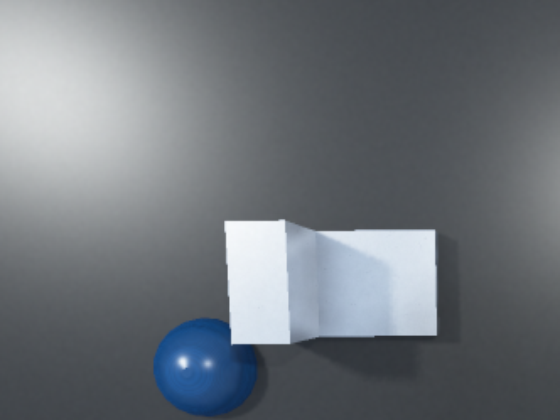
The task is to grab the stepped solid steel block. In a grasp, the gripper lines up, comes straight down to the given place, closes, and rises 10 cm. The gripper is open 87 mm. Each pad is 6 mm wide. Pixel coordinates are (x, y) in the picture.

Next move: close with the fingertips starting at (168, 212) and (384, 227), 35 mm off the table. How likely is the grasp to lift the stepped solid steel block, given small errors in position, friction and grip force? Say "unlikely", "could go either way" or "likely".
could go either way
